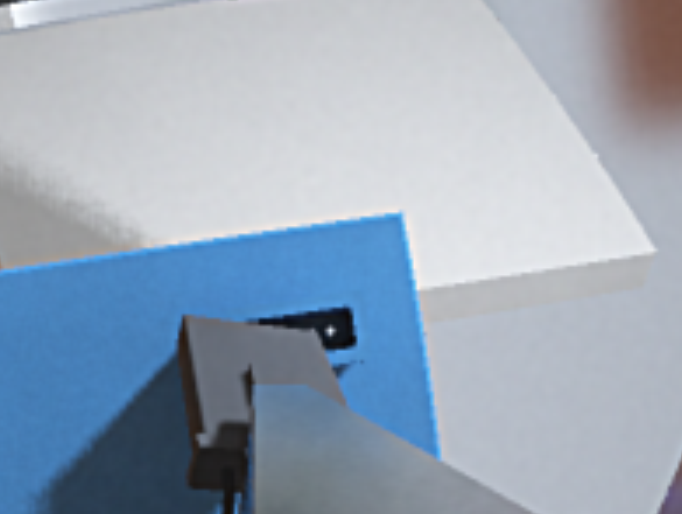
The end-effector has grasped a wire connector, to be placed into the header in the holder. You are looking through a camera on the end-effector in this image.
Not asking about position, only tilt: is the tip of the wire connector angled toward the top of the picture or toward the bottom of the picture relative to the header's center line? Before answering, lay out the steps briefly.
Tip at (247, 339)
10 mm back along its center line: (259, 381)
If it were straight, that would be at (251, 333)
The difference has a component of 47.3 px toward the bottom of the picture
At about 8.47 px/mm, that's 47.3 / 8.47 = 5.6 mm
Its rear end leans asin(5.6 / 10) = 34° that way, so its tip points toward the top of the picture
So: Up
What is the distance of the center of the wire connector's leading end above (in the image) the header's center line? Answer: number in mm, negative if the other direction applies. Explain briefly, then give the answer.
Tip at (247, 339), header at (286, 336)
Gap along the axis ≈ 3.0 mm
Pushed straight in, it lands at (246, 340)
Its miss has a component of 3.5 px toward the bottom of the picture
Scale that way ≈ 7.56 px/mm
Offset = 3.5 / 7.56 = 0.5 mm
So: -0.5
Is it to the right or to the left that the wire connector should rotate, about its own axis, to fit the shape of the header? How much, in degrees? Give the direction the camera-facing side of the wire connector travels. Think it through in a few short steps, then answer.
Across its tip, its midline runs from (179, 330) to (312, 347)
Matched to the header, that would run from (178, 349) to (315, 328)
So it's rolled about 18° to the right
So: Left, 18°
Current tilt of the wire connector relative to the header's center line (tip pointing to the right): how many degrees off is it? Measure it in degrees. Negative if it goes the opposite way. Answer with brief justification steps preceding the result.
Tip at (247, 339)
10 mm back along its center line: (259, 381)
If it were straight, that would be at (251, 333)
The difference has a component of 8.4 px to the right
At about 8.43 px/mm, that's 8.4 / 8.43 = 1.0 mm
Its rear end leans asin(1.0 / 10) = 6° that way, so its tip points to the left
So: -6
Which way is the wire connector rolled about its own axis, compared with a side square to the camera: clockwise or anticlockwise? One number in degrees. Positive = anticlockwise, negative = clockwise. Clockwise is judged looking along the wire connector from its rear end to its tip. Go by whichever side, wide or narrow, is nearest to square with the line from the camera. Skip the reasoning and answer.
-28
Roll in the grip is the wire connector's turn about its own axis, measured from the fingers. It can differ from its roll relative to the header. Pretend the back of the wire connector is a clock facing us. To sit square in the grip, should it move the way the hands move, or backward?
It should move backward, 8°.
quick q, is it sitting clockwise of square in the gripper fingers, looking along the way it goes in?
yes
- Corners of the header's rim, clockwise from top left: (213, 325), (351, 305), (357, 347), (219, 367)
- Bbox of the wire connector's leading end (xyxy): [175, 312, 317, 363]
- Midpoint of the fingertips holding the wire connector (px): (271, 440)
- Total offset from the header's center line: 5.4 mm
